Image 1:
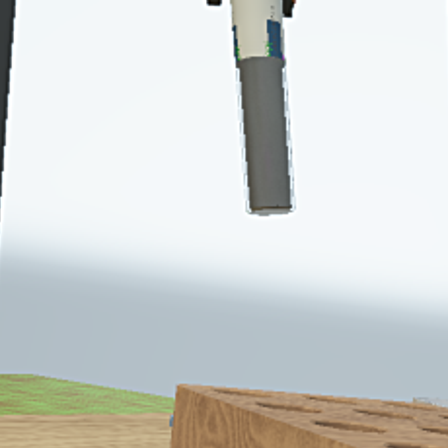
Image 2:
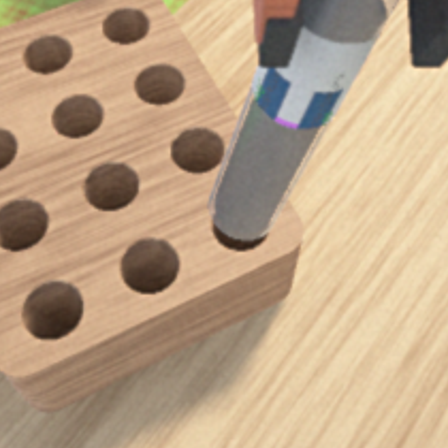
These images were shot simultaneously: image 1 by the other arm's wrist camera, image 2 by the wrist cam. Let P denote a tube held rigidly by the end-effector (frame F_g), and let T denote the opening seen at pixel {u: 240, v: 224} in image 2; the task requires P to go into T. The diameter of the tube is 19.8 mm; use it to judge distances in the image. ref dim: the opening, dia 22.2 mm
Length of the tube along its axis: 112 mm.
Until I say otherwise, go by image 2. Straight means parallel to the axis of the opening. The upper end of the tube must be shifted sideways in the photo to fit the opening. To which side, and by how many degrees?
Left, 11°
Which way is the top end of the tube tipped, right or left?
It's tipped right.
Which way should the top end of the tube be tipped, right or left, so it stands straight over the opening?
It should be tipped left.
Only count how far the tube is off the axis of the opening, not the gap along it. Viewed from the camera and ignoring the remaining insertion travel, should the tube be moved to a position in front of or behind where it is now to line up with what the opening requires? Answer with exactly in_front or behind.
behind
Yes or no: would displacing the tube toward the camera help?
No
